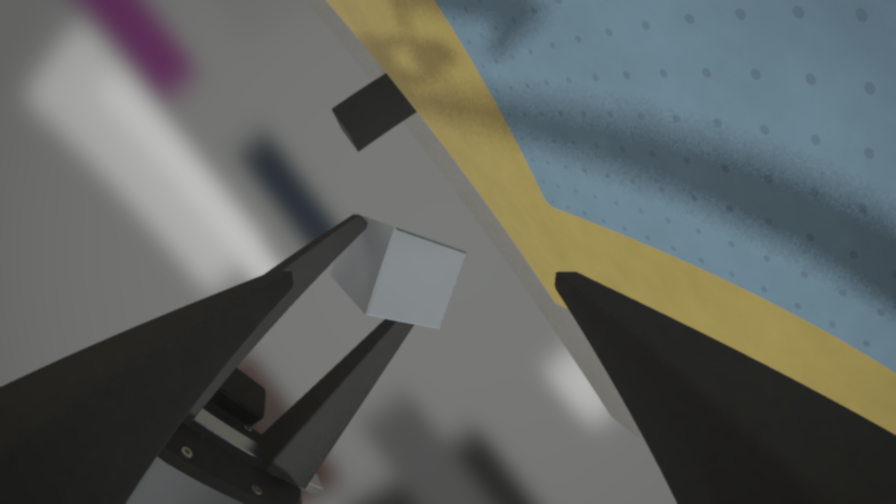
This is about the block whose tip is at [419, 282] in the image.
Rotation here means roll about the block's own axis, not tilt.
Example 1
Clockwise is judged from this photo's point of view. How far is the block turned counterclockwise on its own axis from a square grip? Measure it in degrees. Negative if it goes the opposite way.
29.5
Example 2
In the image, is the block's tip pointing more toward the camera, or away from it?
toward
